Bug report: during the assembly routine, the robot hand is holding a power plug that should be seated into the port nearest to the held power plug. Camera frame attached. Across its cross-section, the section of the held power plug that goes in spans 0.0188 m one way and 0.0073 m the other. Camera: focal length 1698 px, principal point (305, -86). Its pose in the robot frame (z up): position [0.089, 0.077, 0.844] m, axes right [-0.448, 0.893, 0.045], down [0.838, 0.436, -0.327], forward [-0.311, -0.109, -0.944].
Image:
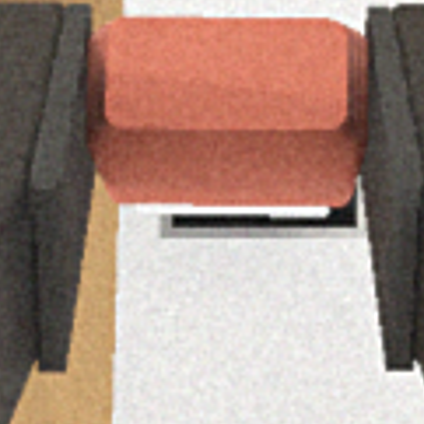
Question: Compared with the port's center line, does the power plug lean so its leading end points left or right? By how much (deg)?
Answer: Right, 0.8°
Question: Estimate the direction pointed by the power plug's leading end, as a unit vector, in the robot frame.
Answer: [0.00, 0.02, -1.00]
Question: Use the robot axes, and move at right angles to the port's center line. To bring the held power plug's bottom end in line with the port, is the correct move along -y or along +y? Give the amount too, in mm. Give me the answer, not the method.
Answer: +y, 3.1 mm
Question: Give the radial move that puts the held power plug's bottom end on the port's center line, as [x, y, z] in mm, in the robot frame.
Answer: [-1.2, 3.1, 0.0]
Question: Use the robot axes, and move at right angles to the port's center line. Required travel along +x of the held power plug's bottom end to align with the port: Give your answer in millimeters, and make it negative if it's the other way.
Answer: -1.2
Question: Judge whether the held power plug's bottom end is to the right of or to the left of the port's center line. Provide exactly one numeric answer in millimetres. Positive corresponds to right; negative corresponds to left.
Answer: -3.3
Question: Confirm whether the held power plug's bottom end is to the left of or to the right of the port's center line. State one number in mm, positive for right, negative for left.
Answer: -3.3
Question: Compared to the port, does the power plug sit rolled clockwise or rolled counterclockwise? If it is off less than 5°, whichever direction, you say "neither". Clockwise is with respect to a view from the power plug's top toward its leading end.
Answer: neither
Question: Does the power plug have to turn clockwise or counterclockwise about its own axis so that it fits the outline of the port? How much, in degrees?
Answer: Counterclockwise, 0.6°
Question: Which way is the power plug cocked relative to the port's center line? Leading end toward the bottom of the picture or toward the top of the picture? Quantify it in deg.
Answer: Down, 0.6°
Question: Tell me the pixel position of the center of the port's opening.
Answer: (264, 190)
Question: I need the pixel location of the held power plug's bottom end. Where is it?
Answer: (232, 178)
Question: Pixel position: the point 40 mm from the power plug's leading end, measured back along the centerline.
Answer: (227, 82)
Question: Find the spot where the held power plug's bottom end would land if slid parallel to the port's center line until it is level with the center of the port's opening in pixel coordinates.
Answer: (232, 187)
